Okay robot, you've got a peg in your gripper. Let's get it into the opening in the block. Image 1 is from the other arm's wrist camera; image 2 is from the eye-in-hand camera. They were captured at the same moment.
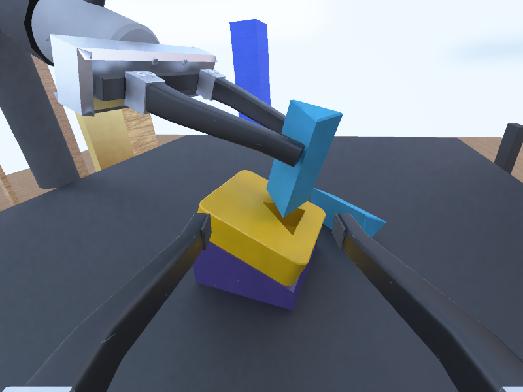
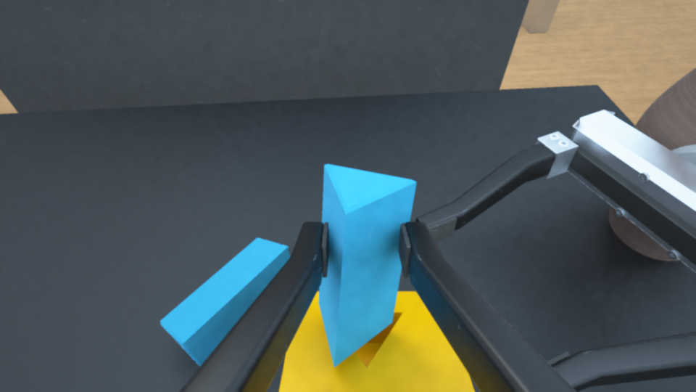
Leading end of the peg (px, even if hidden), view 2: (348, 330)
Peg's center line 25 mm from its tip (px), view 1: (293, 178)
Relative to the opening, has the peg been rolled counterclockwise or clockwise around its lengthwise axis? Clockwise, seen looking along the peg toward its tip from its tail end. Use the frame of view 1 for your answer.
Clockwise
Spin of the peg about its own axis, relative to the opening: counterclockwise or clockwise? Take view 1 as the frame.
Clockwise
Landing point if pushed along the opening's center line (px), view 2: (348, 338)
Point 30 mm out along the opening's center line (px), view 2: (365, 279)
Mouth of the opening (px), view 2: (364, 328)
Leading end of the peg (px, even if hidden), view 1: (285, 202)
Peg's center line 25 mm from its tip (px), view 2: (352, 292)
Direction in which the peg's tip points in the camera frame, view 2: [-0.07, 0.87, 0.49]
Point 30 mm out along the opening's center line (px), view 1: (301, 186)
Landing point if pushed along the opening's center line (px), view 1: (283, 206)
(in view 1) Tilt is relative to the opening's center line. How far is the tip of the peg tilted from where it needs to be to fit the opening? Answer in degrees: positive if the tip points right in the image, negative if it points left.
+5°
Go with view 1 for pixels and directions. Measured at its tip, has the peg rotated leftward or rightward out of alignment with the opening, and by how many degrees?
Rightward, 5°
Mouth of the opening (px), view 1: (286, 214)
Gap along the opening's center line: 4.6 mm
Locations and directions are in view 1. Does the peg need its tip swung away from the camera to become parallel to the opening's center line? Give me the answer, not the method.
No
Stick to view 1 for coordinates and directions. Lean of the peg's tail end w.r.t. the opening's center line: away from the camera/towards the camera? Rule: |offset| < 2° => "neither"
Towards
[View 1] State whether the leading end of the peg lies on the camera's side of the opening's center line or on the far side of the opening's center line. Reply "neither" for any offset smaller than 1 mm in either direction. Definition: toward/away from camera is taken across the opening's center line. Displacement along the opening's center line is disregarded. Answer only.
Far side
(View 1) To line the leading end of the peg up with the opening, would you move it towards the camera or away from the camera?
Towards
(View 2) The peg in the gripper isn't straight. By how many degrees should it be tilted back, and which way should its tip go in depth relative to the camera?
5°, tip toward the camera
